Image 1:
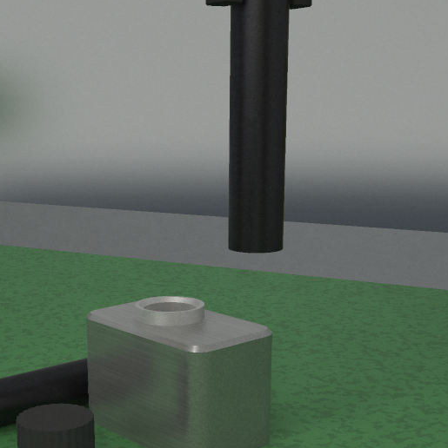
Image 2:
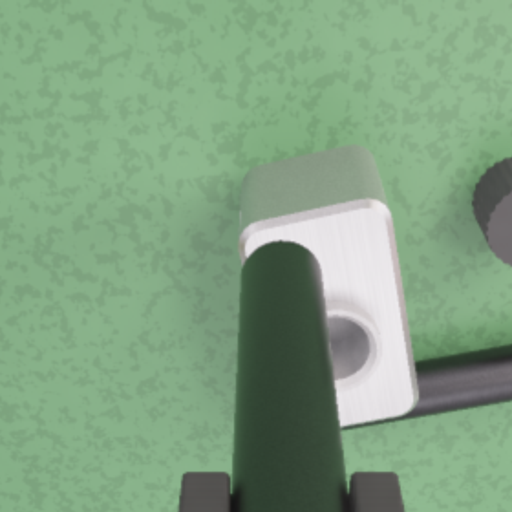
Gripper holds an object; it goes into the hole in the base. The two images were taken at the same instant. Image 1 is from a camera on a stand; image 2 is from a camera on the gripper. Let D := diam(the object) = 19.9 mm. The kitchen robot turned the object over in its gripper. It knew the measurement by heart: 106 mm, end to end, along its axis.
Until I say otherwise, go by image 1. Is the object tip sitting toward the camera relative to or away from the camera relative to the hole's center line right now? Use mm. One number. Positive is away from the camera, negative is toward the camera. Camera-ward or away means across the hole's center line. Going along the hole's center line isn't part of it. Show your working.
Image 1: tip at (255, 248), hole at (169, 304)
Image 2: tip at (281, 278), hole at (334, 352)
Let g be the gap along the axis, d the offset away from image 1's camera, and s the offset to the right in image 1
s ≈ 32.5 mm
In image 1 it looks 20.1 mm out along the axis: 0.97 g + 0.24 d - 0.01 s = 20.1
In image 2 it looks -10.5 mm across the axis (right is positive): -0.63 d - 0.78 s = -10.5
Solving: g = 26.9 mm, d = -23.6 mm
Answer: -23.6
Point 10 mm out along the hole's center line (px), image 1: (169, 279)
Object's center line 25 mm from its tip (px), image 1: (256, 178)
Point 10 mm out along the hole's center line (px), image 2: (336, 370)
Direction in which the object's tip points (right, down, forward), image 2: [0.00, -0.59, 0.81]
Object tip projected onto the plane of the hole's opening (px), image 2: (279, 233)
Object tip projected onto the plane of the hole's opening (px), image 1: (254, 319)
